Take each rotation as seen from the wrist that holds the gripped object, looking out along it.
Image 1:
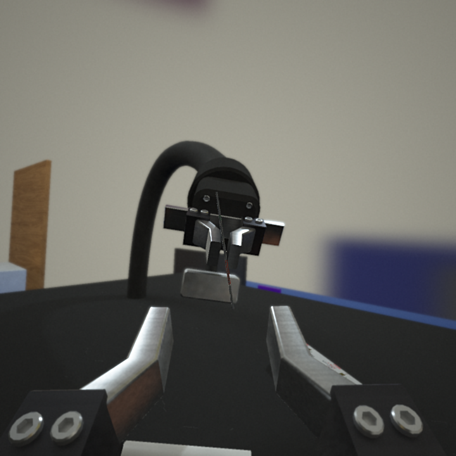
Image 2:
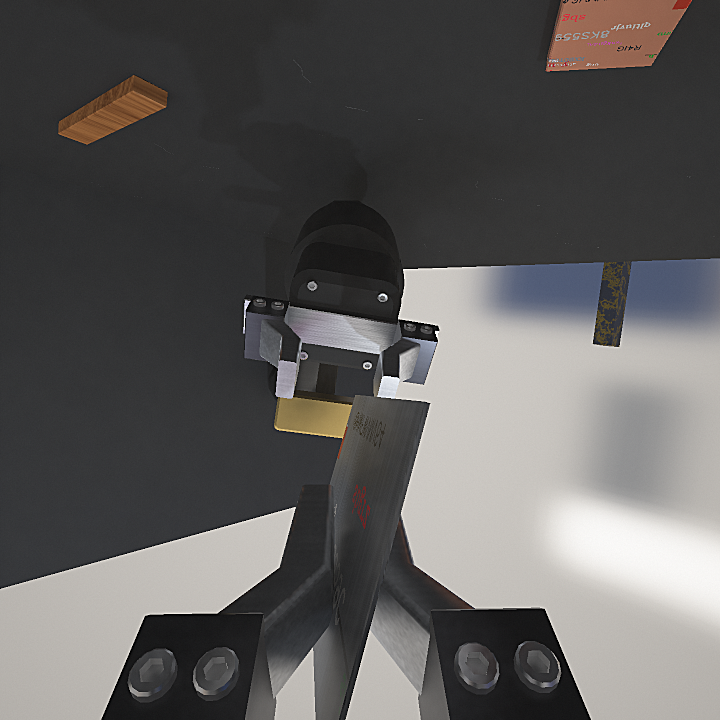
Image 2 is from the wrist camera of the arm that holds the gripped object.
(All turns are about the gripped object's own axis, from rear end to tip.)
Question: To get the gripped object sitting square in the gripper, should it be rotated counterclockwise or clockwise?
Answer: Counterclockwise
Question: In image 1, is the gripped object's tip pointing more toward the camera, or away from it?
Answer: Toward
